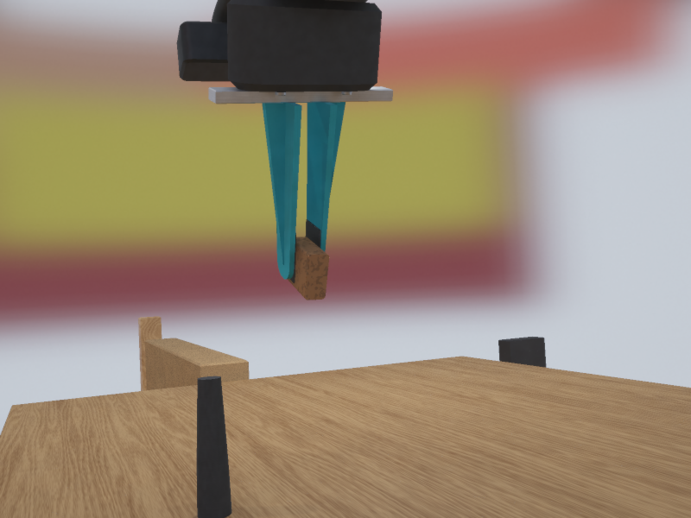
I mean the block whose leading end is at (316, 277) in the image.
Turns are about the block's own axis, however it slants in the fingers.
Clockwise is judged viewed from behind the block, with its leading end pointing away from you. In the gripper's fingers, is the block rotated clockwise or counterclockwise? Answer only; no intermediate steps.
Counterclockwise

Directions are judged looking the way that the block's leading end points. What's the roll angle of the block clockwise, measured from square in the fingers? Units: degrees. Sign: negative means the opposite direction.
-5
